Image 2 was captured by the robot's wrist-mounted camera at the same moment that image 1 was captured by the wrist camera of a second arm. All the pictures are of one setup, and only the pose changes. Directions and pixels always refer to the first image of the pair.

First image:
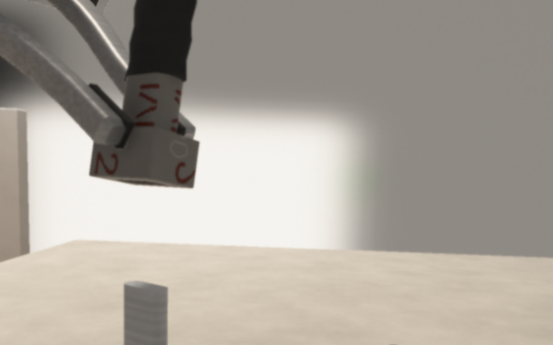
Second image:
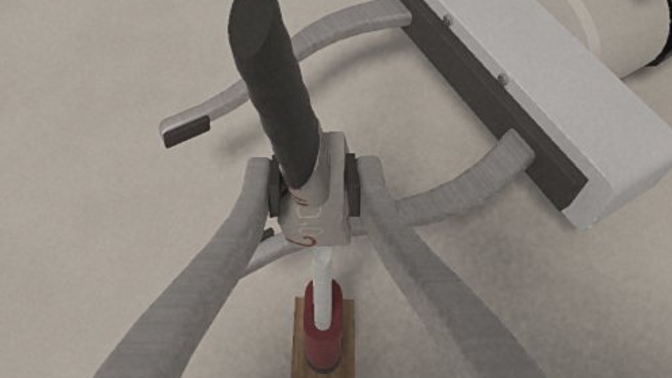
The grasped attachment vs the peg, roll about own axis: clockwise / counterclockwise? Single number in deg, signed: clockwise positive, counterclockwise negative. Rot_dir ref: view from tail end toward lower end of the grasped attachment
1
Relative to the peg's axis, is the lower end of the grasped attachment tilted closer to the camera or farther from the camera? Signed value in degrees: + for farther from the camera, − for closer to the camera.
-7
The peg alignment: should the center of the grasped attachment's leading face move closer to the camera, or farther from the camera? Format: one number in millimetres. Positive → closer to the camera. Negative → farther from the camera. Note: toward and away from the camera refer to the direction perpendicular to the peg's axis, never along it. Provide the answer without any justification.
1.6
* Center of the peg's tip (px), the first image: (145, 285)
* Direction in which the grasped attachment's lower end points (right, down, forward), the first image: [-0.12, 0.99, -0.03]

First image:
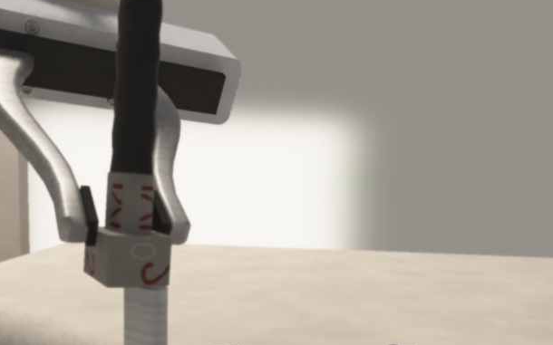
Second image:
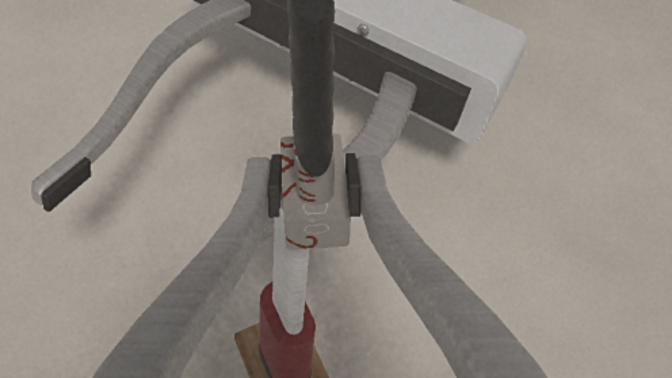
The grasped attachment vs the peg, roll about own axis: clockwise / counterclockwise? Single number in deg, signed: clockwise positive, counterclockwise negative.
22
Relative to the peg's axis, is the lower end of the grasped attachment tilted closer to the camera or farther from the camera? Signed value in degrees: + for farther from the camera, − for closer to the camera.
-2
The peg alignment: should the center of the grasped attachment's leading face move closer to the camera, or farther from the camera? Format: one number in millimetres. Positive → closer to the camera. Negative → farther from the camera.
-1.0
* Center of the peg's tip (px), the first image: (145, 285)
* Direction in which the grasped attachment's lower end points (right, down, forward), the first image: [-0.08, 1.00, 0.06]

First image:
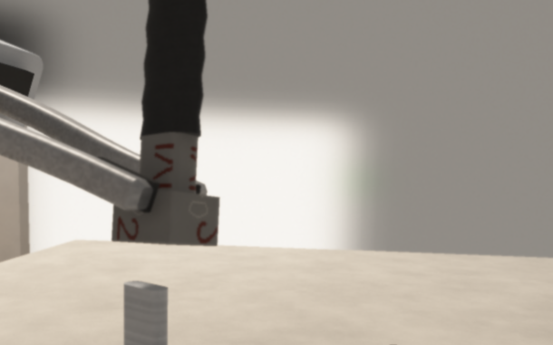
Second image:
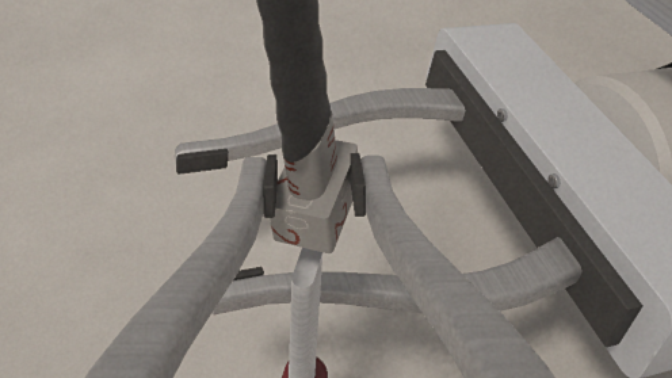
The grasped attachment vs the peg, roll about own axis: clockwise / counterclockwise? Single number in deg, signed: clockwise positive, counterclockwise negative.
5
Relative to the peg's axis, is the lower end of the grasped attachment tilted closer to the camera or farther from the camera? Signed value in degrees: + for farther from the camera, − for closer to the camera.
-8
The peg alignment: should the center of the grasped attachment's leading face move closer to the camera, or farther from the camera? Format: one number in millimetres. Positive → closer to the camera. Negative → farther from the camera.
-5.8
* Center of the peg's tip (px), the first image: (145, 285)
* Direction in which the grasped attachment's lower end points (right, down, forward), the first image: [-0.05, 1.00, -0.03]

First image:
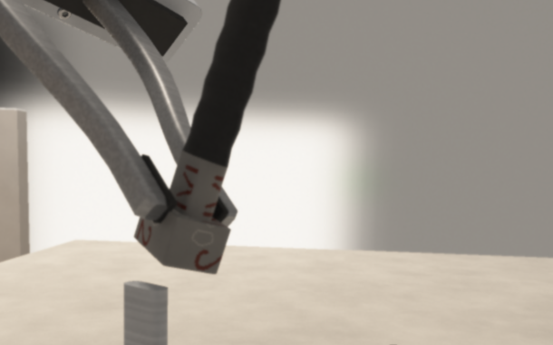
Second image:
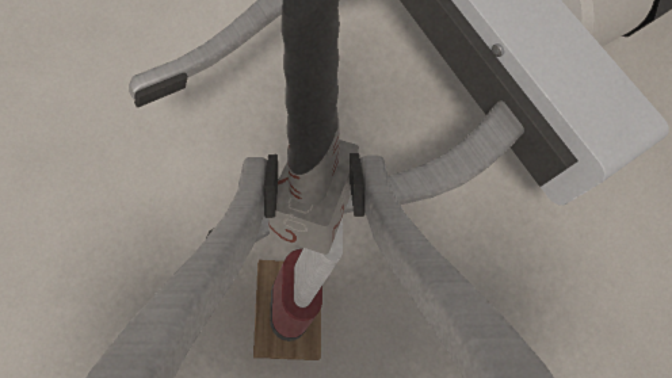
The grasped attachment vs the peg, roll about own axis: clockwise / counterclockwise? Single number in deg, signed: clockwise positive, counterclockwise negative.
21
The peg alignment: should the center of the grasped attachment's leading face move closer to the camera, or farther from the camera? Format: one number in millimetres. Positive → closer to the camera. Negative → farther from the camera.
0.7
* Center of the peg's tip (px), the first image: (145, 285)
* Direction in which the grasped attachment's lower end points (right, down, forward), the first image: [-0.32, 0.94, 0.11]

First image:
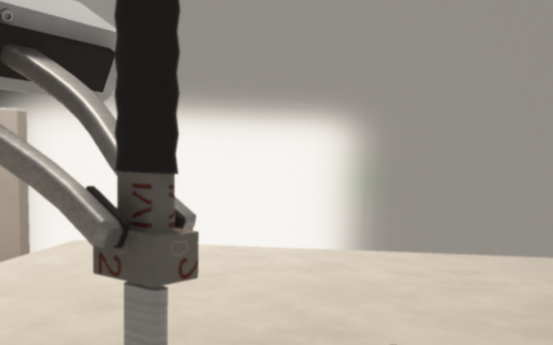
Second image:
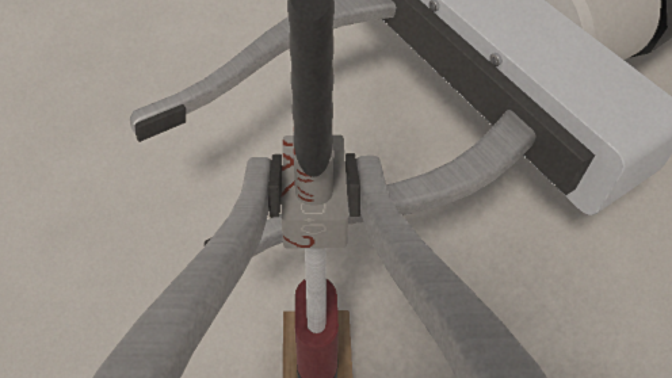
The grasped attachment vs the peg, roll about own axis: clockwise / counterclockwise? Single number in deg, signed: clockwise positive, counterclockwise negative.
0
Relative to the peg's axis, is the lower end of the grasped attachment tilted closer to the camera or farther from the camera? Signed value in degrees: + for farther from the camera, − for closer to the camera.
0
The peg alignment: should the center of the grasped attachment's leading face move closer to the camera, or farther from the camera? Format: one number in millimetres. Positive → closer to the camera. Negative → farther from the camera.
0.0
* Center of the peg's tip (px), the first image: (145, 285)
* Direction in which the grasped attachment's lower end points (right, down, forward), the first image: [-0.04, 0.99, 0.12]
